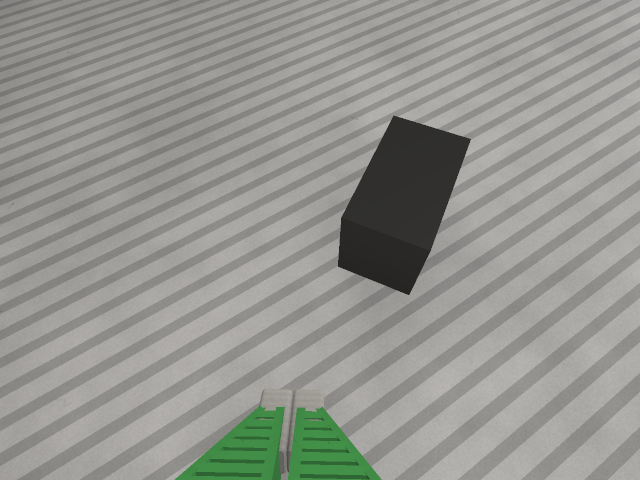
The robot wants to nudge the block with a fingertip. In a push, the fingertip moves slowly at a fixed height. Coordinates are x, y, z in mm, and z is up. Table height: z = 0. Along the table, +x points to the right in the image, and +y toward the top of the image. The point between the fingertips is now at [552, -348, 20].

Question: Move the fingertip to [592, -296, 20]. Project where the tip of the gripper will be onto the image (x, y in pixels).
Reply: [401, 257]

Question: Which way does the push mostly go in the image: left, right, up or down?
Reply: up

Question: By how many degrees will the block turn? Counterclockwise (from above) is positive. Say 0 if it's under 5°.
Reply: 11
